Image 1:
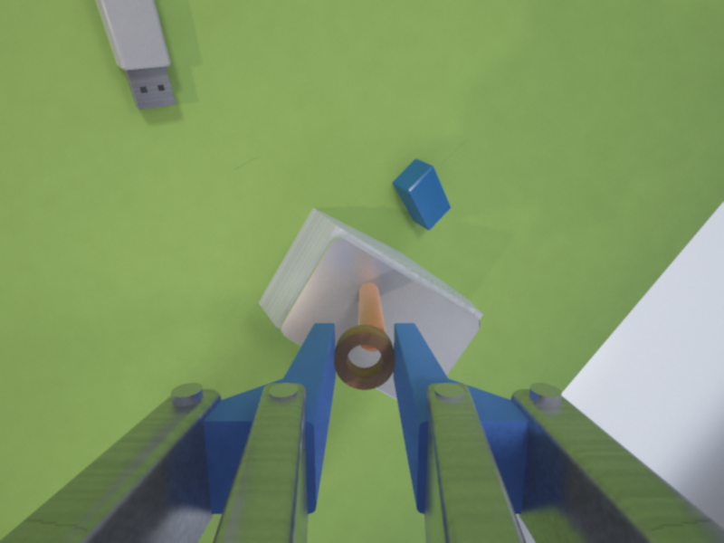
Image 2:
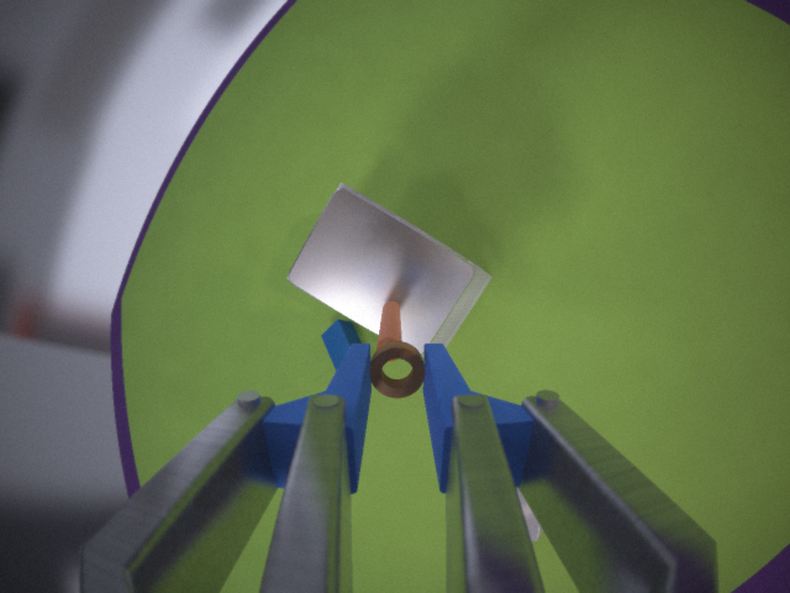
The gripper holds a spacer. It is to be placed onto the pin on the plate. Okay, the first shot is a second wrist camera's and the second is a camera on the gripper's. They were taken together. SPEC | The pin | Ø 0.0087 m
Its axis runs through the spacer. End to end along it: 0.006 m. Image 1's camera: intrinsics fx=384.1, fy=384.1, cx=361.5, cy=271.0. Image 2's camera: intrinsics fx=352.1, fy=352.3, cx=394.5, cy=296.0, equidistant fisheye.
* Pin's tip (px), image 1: x=372, y=340
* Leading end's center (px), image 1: x=364, y=351
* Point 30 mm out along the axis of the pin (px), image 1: x=376, y=389
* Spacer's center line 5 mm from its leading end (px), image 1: x=364, y=359
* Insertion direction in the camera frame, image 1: [0.00, -0.19, 0.98]
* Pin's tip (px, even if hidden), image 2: x=389, y=351
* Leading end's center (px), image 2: x=397, y=365
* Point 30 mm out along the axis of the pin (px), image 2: x=387, y=392
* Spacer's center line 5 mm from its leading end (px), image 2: x=397, y=372
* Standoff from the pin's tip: 10.4 mm
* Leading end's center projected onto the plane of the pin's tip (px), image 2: x=397, y=353
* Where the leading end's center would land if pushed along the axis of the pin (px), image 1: x=364, y=338

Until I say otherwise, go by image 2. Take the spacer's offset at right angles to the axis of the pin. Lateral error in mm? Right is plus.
2.5 mm

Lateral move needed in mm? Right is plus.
-2.5 mm

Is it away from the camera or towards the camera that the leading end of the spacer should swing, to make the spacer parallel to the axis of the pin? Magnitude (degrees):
0°

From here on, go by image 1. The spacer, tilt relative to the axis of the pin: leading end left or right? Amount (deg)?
0°
